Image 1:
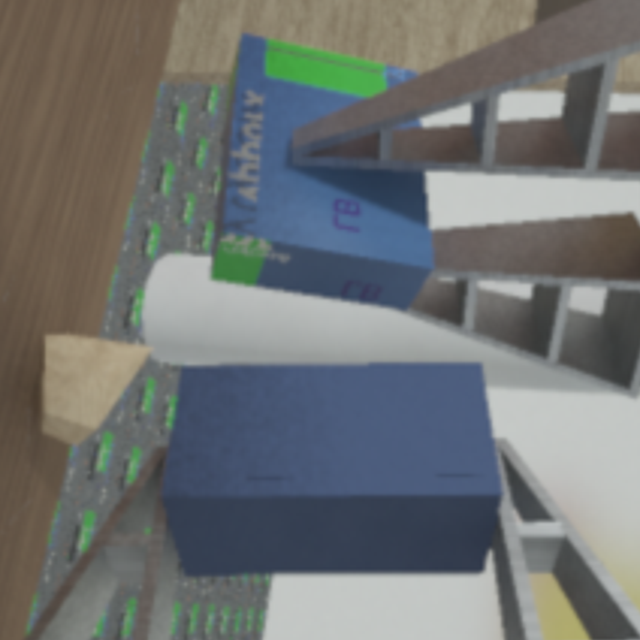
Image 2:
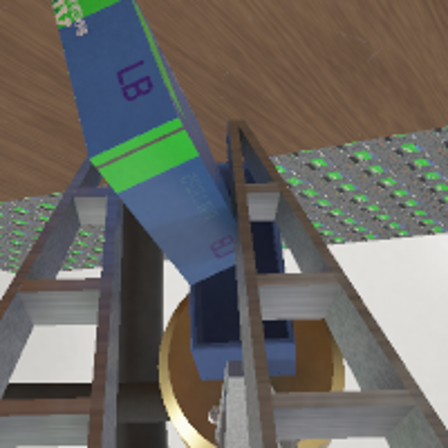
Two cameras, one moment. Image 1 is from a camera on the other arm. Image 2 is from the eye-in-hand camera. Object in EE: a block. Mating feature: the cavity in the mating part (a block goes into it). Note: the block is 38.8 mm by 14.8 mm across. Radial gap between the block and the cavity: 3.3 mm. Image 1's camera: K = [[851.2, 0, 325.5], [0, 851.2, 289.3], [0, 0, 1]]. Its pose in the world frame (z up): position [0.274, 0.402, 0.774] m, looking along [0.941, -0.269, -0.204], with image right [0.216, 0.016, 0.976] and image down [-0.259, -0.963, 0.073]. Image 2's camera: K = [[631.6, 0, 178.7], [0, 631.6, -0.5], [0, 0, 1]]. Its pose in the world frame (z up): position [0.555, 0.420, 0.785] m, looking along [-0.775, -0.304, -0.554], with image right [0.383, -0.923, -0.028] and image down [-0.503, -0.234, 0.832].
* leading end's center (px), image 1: [320, 274]
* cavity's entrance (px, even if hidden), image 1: [332, 407]
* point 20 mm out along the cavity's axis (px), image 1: [332, 320]
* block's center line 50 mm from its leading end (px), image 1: [322, 86]
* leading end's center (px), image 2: [193, 192]
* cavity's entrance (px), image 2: [234, 244]
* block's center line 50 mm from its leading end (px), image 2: [112, 61]
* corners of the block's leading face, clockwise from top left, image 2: [142, 140], [196, 116], [254, 255], [189, 285]
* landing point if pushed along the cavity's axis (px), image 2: [203, 238]
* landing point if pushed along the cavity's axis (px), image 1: [319, 378]
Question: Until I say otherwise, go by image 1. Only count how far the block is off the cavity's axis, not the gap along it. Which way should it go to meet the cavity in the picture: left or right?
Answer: Right
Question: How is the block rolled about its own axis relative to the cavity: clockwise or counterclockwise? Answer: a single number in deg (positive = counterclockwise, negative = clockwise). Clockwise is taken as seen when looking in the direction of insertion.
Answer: 17
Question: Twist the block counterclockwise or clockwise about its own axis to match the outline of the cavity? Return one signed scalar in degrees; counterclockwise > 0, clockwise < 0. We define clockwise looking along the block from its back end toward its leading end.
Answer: -17
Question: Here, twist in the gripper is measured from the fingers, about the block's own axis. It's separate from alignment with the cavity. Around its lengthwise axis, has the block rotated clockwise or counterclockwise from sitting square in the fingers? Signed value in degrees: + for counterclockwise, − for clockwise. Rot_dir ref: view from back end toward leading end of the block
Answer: 17
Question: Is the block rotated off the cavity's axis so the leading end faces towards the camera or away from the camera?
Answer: away
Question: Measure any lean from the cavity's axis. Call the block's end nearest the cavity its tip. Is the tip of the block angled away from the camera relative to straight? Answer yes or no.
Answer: yes
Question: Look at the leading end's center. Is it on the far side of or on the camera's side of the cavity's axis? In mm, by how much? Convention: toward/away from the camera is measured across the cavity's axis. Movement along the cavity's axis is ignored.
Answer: camera's side, 7.6 mm
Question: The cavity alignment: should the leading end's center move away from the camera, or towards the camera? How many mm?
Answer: away, 7.6 mm
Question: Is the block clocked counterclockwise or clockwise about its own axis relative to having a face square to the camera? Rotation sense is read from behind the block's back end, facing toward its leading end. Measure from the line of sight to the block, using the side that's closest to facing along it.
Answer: counterclockwise
